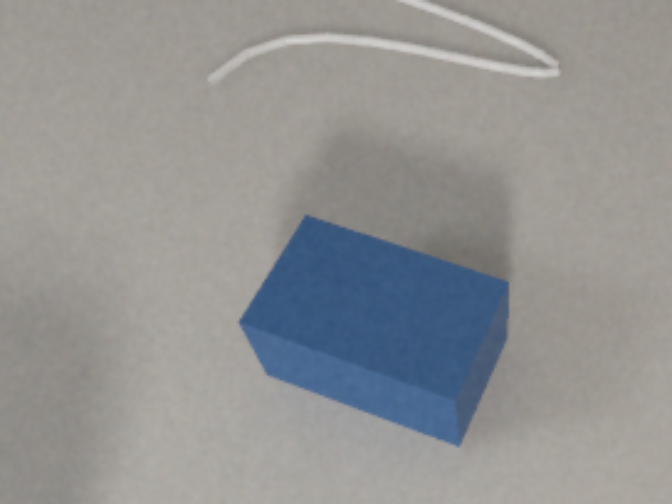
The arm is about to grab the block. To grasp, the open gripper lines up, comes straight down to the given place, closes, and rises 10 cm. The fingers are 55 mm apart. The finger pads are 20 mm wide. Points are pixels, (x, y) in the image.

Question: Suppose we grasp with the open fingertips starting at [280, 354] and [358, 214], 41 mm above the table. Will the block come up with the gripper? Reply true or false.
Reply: false
